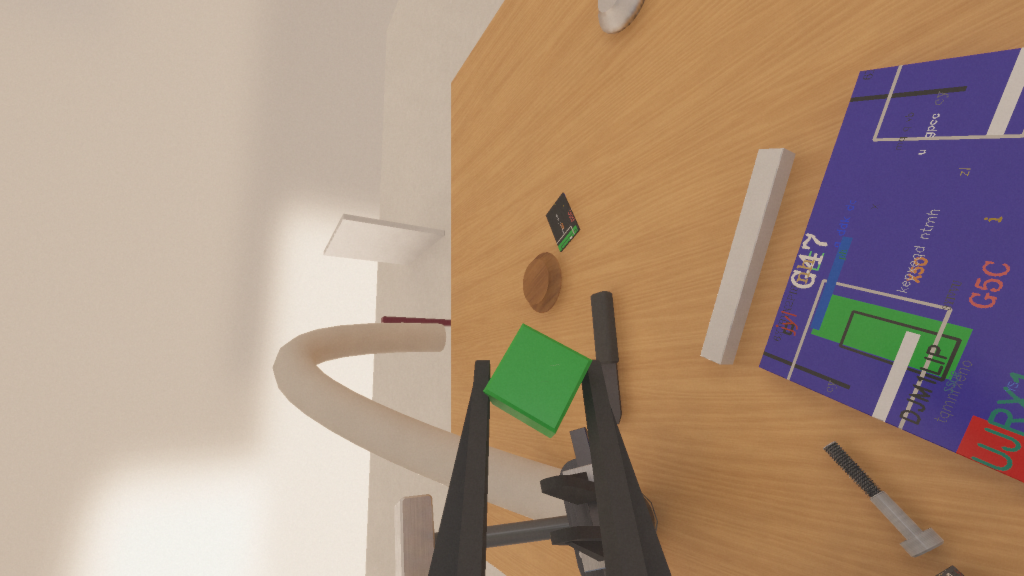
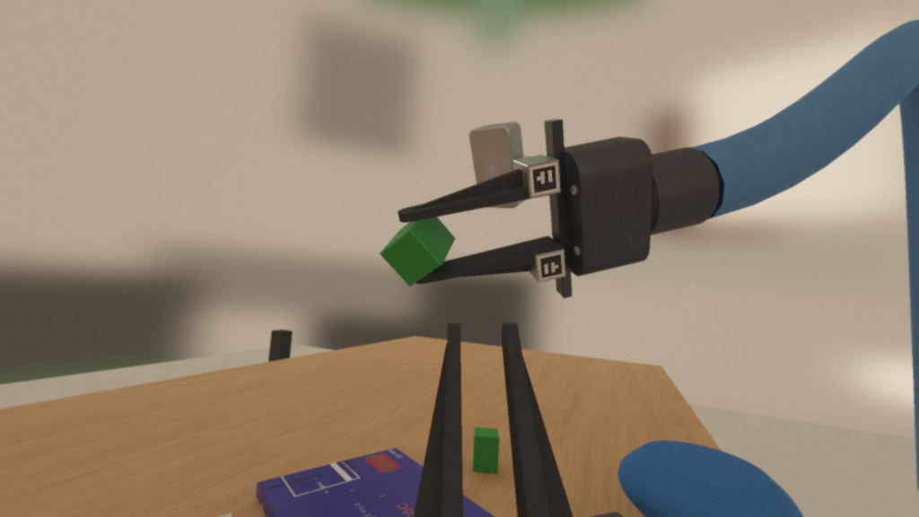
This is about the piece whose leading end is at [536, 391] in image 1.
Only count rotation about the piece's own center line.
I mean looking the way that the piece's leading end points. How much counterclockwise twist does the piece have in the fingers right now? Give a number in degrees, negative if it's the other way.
-30.2
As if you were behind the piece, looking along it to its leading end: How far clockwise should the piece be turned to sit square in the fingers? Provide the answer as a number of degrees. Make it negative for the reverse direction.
-30.2
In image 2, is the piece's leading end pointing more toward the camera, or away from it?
toward
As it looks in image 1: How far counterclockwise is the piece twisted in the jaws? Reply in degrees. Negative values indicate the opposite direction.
-30.2
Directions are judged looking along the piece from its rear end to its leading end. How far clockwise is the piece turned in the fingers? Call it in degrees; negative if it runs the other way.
30.2
